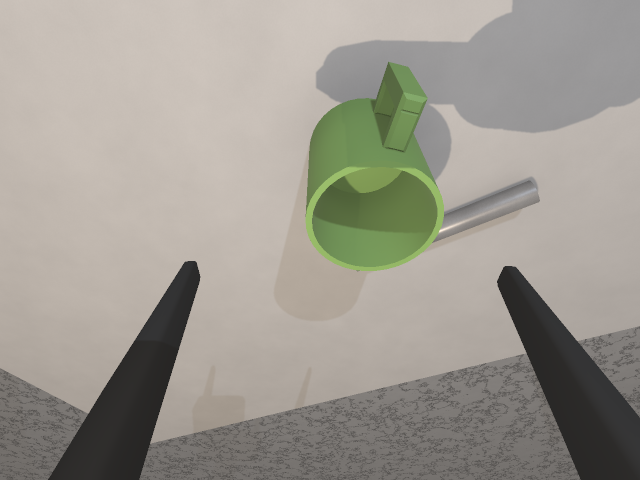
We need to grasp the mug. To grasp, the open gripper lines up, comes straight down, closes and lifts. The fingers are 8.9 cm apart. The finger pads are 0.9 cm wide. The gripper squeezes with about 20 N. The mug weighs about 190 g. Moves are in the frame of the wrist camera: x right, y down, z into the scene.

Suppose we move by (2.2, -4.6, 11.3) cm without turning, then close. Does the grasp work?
Yes.

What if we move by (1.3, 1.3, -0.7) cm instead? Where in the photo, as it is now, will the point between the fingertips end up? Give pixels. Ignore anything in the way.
(399, 320)

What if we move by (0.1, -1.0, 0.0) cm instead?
(354, 239)
